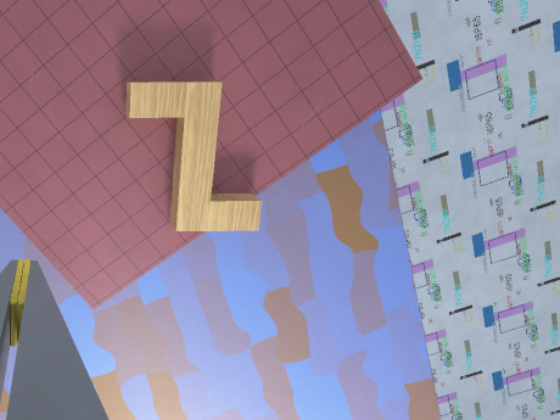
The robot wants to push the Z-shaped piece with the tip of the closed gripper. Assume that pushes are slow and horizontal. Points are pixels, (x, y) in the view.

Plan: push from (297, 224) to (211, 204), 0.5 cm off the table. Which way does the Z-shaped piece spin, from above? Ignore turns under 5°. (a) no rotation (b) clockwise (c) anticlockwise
b
